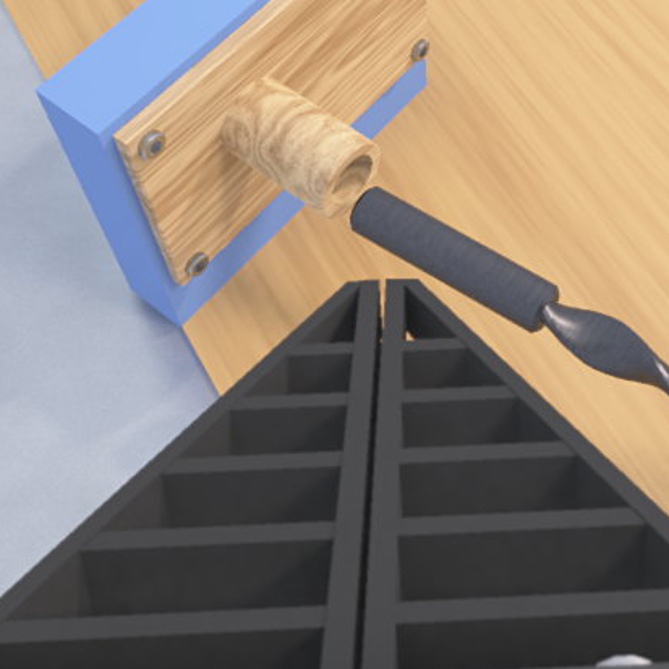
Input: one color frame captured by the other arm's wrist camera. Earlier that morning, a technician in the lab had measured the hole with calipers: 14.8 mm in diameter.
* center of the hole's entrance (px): (352, 181)
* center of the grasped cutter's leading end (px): (362, 206)
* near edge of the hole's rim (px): (341, 173)
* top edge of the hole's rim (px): (369, 155)
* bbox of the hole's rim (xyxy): [331, 154, 372, 207]
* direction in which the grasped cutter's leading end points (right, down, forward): [-0.84, -0.45, 0.30]
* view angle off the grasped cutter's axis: 68°
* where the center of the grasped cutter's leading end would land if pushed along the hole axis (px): (340, 192)
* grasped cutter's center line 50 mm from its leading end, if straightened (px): (534, 322)

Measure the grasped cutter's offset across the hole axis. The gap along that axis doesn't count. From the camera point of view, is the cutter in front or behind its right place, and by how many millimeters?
In front, 2 mm

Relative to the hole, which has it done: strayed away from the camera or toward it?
toward

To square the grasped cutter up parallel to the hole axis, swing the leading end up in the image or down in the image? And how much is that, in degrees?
up, 4°

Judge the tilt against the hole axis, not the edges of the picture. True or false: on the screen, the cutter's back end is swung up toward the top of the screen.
True

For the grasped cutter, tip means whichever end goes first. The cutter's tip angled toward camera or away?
toward
